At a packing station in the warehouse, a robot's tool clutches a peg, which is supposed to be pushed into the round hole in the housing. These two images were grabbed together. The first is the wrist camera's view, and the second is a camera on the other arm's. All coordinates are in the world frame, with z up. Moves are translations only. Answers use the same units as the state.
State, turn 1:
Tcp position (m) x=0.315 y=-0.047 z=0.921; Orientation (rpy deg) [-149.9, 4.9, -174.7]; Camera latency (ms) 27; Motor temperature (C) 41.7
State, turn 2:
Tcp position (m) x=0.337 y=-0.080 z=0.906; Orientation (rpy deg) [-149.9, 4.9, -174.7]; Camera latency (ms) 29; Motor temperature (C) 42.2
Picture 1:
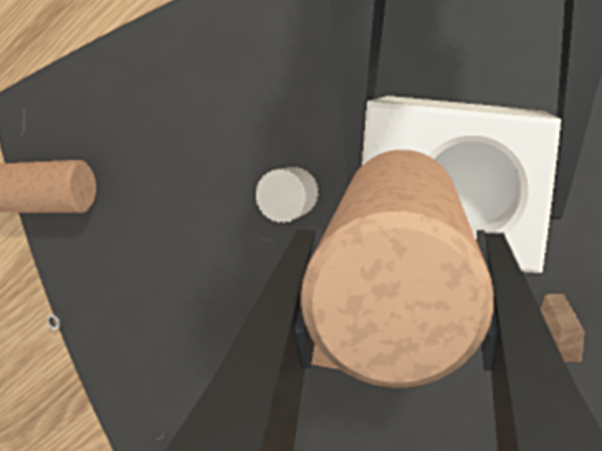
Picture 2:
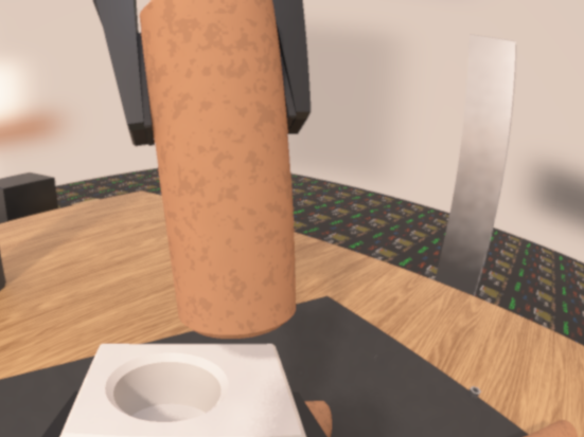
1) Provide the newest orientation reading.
[-149.9, 4.9, -174.7]

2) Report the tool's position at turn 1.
x=0.315 y=-0.047 z=0.921

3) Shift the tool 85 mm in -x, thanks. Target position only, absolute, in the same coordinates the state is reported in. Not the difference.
x=0.252 y=-0.080 z=0.906
